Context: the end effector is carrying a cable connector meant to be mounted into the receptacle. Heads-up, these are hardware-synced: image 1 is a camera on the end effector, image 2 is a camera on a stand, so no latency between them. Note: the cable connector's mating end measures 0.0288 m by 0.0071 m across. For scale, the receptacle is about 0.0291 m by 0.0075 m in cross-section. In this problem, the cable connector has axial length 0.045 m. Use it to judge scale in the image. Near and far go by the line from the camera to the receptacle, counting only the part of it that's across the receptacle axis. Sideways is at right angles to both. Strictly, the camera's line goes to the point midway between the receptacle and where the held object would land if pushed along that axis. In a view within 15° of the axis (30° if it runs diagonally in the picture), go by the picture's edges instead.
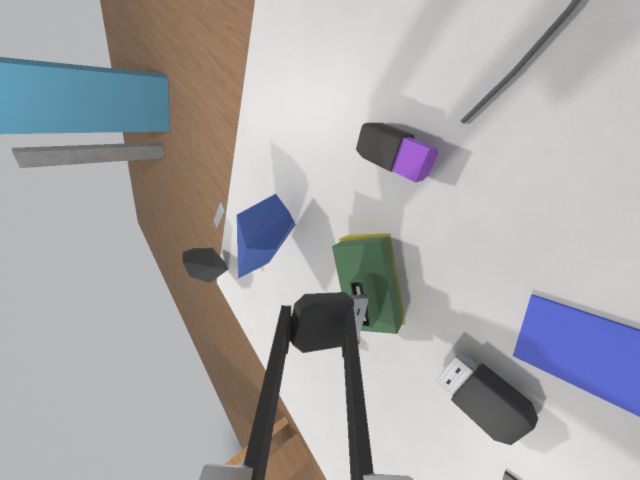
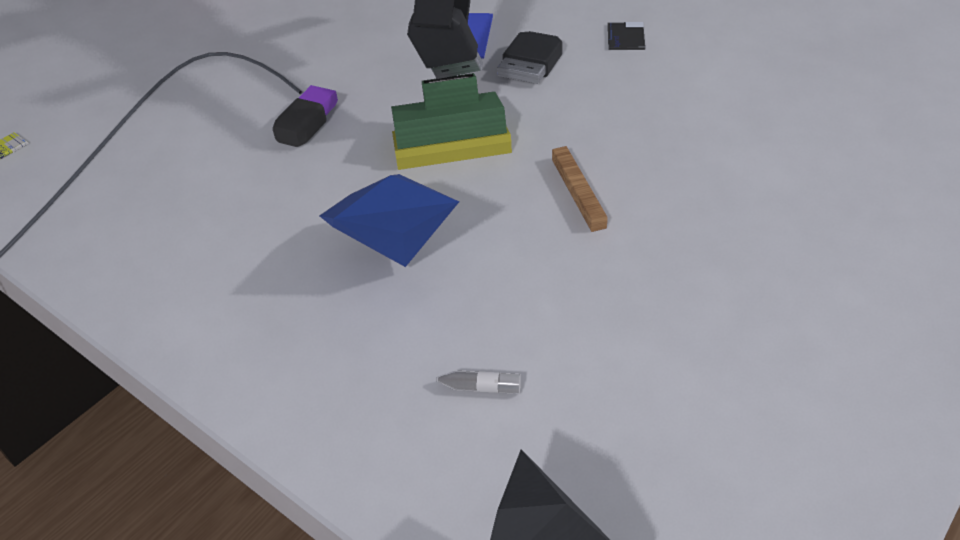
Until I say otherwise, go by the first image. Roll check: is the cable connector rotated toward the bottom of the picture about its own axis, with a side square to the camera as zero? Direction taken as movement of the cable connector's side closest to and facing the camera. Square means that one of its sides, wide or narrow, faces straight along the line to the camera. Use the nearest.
yes
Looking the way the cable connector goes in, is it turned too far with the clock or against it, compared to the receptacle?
With it
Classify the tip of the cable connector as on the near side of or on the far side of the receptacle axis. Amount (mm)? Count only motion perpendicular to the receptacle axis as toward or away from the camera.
4.9 mm to the far side
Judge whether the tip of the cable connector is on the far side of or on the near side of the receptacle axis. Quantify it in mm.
4.9 mm to the far side
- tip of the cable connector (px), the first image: (360, 317)
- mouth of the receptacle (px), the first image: (360, 304)
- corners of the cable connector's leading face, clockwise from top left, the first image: (362, 293), (369, 299), (358, 341), (352, 334)
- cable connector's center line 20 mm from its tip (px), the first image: (333, 320)
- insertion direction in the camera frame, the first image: [0.50, -0.24, 0.83]
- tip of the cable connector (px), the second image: (459, 70)
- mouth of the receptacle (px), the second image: (448, 78)
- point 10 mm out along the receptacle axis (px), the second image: (446, 61)
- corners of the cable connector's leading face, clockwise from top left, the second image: (437, 70), (483, 61), (482, 70), (436, 79)
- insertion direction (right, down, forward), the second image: [0.11, 0.89, 0.45]
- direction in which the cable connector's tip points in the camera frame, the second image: [0.34, 0.49, 0.81]
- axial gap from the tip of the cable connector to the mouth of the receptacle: 3.8 mm
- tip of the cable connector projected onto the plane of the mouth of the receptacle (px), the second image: (460, 76)
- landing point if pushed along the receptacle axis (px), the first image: (362, 314)
